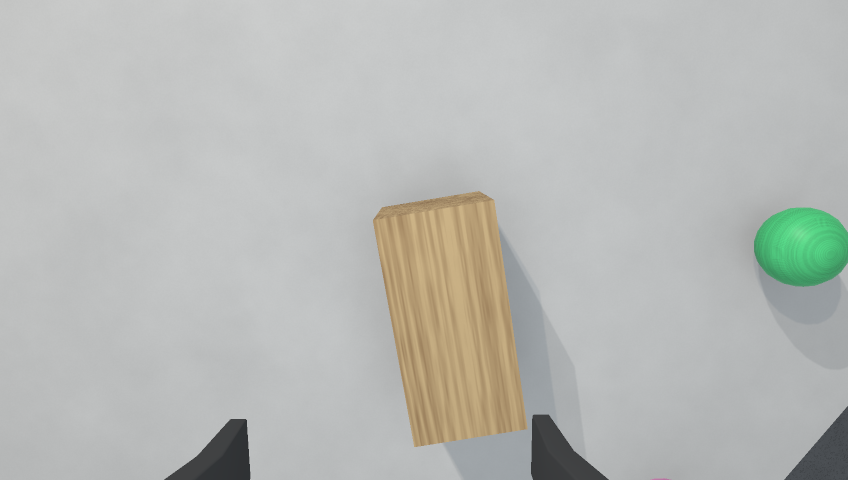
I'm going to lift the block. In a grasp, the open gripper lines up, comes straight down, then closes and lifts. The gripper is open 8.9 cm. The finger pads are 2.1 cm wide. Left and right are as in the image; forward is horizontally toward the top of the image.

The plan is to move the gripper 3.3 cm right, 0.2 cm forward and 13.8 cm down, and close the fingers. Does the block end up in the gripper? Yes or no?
Yes

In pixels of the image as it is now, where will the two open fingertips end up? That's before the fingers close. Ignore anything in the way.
[383, 314] and [539, 312]

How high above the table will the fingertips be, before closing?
1.2 cm
